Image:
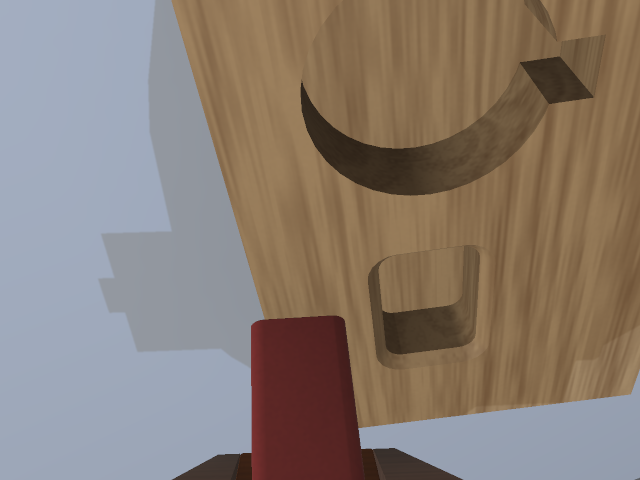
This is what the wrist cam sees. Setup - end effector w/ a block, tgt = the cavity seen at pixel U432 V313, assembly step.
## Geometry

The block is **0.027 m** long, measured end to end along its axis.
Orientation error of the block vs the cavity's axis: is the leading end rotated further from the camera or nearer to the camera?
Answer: Nearer

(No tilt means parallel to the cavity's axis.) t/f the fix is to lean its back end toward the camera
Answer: true

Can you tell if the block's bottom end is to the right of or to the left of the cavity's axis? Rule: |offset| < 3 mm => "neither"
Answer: Left

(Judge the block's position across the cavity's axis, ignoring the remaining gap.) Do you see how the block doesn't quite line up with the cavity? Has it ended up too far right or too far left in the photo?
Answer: It's ended up too far left.

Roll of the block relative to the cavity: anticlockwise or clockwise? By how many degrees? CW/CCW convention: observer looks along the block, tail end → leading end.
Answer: 8° clockwise

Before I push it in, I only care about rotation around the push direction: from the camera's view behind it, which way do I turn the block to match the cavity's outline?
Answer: Counterclockwise
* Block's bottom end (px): (299, 356)
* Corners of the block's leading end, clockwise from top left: (249, 320), (345, 314), (339, 386), (259, 392)
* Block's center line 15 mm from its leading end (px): (304, 443)
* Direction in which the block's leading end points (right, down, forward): [-0.08, -0.76, 0.65]
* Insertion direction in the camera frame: [-0.06, -0.65, 0.75]
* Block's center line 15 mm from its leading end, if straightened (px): (302, 437)
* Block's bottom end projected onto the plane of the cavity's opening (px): (298, 332)
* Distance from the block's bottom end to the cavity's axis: 23 mm
